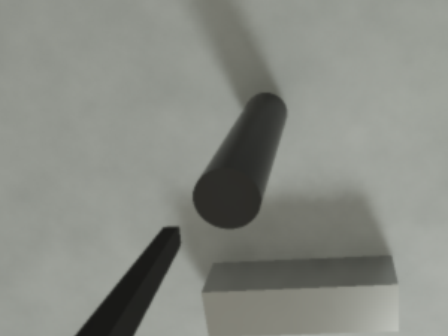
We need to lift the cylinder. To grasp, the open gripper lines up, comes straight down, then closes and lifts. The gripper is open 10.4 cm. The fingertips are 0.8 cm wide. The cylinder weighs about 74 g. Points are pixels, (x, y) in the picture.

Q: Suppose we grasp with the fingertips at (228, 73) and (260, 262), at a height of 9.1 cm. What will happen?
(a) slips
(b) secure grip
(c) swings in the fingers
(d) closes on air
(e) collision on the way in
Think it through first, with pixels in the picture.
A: Way in: clear.
The fingers overlap it by 2.4 cm from their tips.
Width at the pads: 3.0 cm
Once gripped, the pads press on it head-on.
Weight: about 74 g
Center of mass: (251, 145), 0.4 cm horizontally from the middle of where it's gripped
The pads can hold that.
Answer: b
